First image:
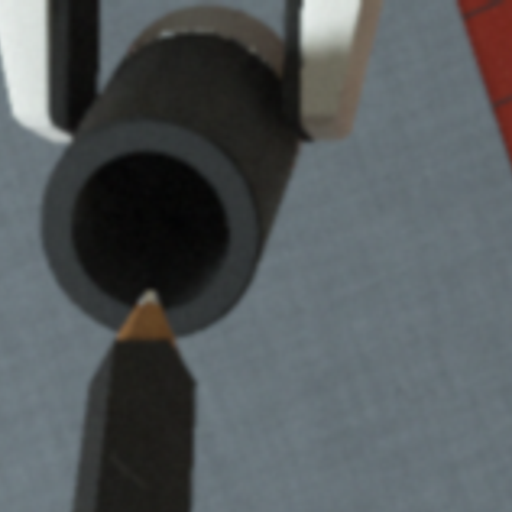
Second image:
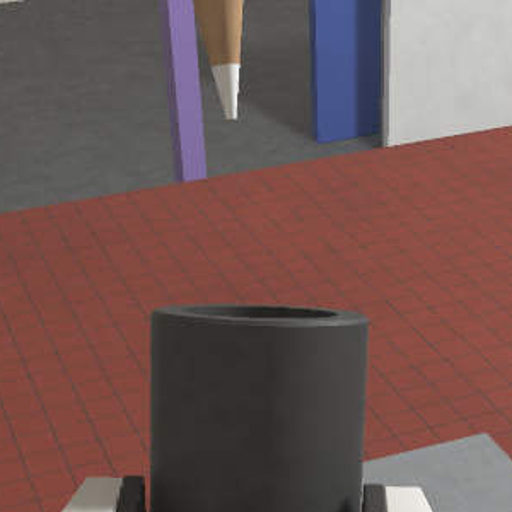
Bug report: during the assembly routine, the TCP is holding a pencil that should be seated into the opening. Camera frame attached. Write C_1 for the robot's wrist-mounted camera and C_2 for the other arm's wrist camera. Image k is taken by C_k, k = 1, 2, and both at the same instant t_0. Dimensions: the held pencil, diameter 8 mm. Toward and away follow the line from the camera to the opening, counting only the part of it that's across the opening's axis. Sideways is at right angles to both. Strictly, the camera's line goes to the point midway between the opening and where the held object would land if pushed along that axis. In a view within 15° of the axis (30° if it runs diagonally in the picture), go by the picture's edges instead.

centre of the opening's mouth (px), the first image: x=149, y=232
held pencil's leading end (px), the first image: x=150, y=296
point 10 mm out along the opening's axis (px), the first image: x=129, y=274
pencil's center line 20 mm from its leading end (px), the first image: x=141, y=399
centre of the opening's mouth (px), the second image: x=260, y=311
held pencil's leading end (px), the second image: x=231, y=119
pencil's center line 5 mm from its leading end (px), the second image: x=224, y=57
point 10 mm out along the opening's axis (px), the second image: x=262, y=195
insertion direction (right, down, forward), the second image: [-0.03, 0.97, 0.23]
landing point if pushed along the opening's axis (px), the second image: x=228, y=311
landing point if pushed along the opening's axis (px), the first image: x=182, y=226

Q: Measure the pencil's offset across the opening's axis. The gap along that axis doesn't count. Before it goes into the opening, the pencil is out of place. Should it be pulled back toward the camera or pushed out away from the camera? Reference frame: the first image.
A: Pushed out

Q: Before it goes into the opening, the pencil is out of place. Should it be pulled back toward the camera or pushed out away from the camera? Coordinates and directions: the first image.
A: Pushed out

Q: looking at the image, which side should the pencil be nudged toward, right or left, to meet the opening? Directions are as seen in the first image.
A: left

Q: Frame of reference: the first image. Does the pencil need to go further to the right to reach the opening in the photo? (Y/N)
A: N
